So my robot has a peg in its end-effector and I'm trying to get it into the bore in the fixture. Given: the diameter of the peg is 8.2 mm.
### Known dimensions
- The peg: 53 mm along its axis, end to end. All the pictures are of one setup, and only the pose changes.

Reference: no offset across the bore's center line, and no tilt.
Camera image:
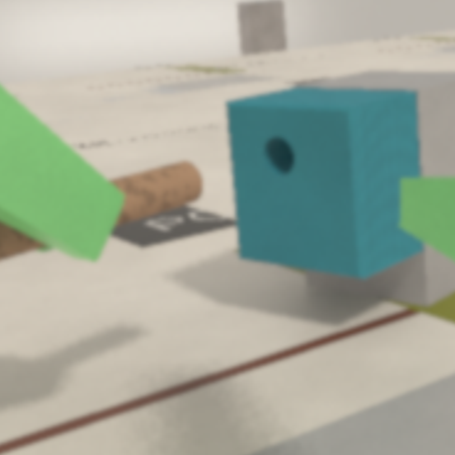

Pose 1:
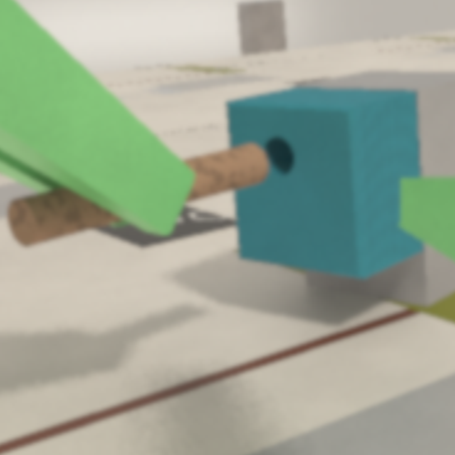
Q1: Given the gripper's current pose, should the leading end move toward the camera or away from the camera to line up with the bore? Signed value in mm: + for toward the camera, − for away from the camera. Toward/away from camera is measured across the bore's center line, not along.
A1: -2.9

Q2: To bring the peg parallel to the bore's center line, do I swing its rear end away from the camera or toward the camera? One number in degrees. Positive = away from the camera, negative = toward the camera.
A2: -3

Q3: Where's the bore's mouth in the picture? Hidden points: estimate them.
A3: (278,156)

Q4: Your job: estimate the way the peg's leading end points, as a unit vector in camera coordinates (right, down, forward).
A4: [0.63, -0.21, 0.75]

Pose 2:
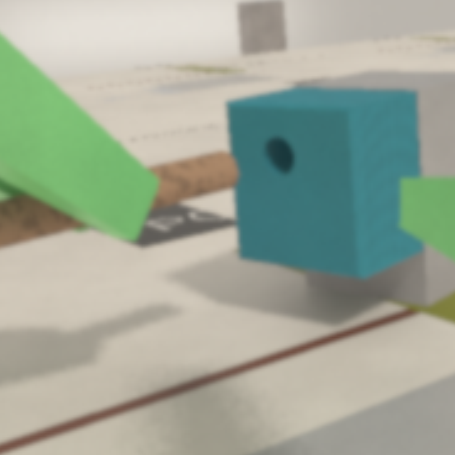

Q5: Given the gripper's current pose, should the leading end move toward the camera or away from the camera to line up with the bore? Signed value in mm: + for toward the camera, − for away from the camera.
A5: 4.1

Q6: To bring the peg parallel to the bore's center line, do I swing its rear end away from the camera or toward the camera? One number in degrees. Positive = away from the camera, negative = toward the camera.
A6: -7

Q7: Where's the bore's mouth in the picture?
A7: (278,156)

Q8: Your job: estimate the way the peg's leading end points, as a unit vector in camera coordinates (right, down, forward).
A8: [0.68, -0.21, 0.70]

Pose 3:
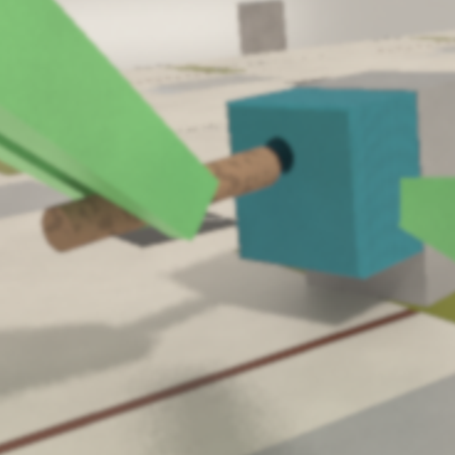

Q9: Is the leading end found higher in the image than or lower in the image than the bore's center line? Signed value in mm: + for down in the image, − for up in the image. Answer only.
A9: 1.3

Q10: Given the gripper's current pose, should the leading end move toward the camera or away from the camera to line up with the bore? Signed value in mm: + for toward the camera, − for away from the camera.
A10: 0.5

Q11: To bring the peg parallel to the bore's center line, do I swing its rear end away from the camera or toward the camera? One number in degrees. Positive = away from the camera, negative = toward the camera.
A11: 0

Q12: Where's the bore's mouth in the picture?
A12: (278,156)

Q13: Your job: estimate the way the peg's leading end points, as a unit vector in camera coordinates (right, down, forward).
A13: [0.58, -0.23, 0.78]

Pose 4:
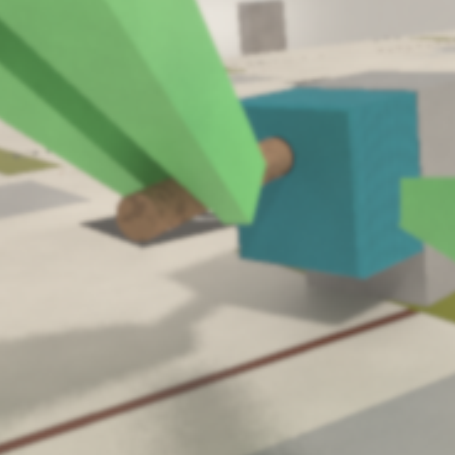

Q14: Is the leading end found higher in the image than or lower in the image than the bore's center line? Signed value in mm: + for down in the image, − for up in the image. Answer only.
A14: 0.0

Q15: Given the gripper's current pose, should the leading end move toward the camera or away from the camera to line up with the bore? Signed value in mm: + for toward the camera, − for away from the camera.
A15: 0.0

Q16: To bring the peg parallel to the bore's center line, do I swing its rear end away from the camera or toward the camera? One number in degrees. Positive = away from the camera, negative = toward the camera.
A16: 15

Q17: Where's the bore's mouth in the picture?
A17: (278,156)

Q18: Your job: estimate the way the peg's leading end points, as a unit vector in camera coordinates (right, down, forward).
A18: [0.34, -0.23, 0.91]

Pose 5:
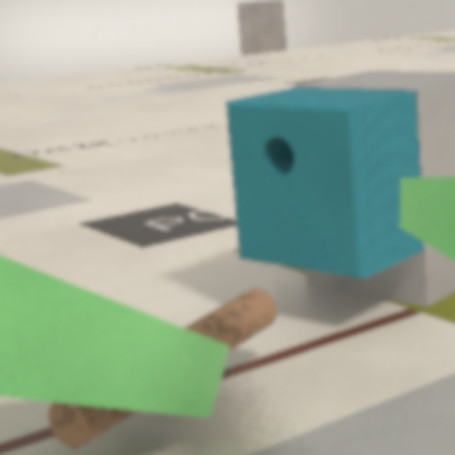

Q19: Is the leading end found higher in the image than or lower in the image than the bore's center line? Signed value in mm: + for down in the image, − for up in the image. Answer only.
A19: 27.8

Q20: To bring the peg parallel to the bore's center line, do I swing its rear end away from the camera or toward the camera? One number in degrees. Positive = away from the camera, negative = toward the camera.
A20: 7

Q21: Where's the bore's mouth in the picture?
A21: (278,156)

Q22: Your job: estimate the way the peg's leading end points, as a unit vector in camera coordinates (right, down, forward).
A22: [0.47, -0.25, 0.85]

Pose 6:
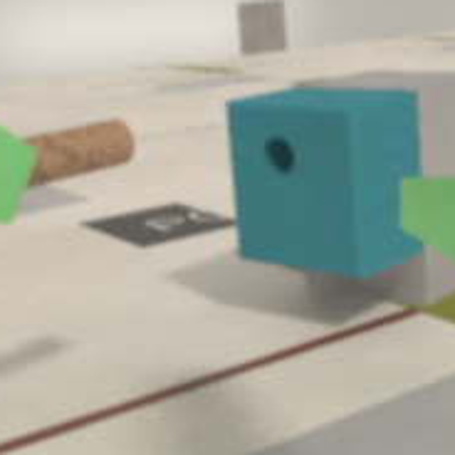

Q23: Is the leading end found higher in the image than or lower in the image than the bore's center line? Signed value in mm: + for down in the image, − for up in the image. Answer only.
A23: -10.2

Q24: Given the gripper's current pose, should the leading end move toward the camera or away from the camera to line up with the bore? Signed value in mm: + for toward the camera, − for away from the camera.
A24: -2.3

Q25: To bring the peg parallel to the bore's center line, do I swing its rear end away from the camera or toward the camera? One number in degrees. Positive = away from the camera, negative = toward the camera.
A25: 0

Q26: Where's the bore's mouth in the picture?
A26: (278,156)

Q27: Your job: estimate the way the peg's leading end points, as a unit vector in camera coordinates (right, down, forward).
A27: [0.59, -0.22, 0.78]
